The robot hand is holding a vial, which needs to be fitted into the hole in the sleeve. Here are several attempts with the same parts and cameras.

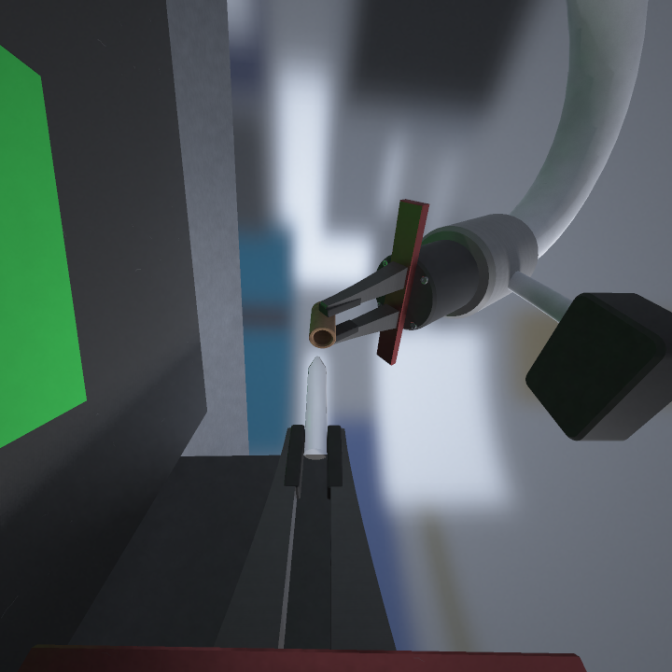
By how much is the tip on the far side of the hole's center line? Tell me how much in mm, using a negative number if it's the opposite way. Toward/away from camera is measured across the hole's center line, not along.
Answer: 6
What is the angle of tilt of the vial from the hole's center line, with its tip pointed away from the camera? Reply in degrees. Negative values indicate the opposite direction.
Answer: -4
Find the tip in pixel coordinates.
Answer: x=317, y=357

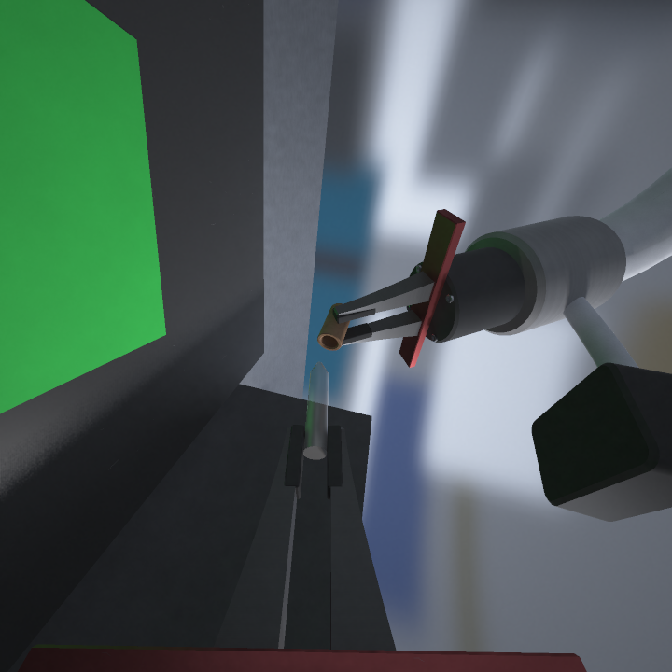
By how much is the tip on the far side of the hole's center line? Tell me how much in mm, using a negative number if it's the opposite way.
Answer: -2
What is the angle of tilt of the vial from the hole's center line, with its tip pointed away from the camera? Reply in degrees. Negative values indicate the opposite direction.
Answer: 16
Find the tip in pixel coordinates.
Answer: x=319, y=363

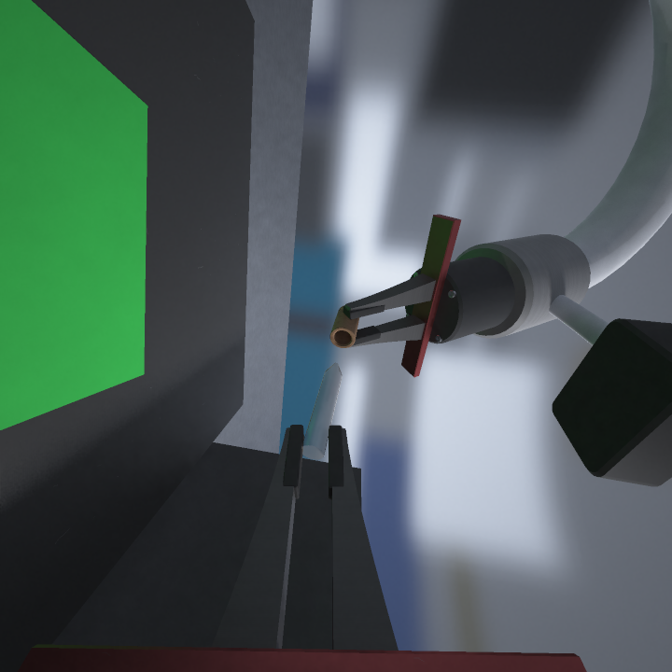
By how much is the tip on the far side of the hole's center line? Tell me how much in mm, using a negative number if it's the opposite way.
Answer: 5
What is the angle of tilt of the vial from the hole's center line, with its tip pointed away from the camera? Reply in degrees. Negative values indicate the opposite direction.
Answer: -1
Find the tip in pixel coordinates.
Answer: x=336, y=364

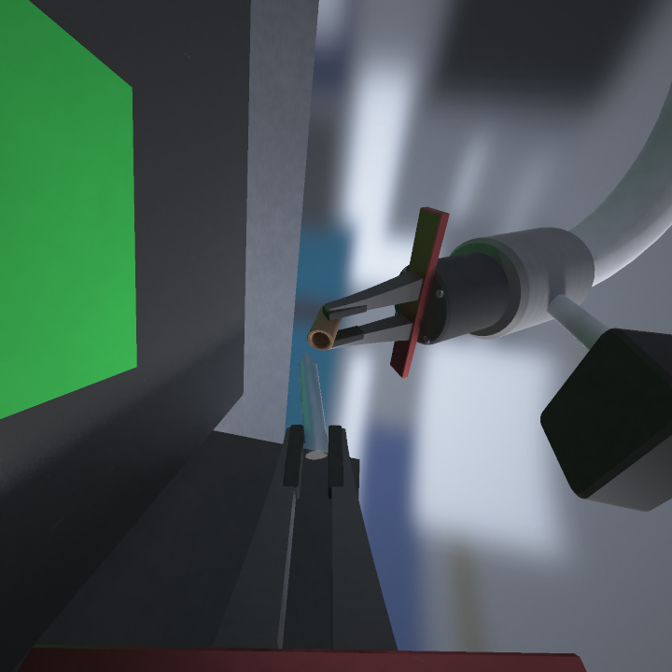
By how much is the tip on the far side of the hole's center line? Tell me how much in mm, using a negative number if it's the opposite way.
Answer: 2
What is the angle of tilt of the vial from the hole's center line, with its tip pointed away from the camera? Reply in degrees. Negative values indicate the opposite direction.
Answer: -2
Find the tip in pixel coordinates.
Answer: x=306, y=353

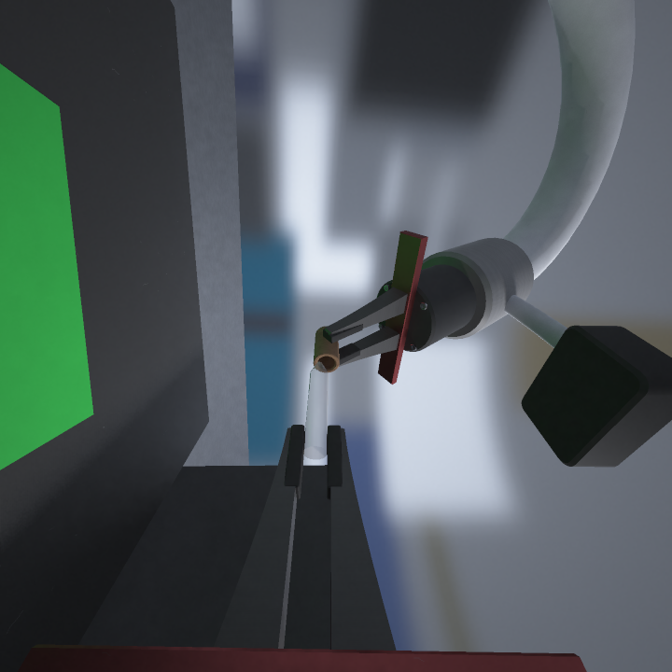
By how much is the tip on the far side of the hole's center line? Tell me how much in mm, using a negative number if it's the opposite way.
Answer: -5
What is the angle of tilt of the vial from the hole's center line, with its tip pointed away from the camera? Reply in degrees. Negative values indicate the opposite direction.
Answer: 0
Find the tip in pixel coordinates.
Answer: x=319, y=363
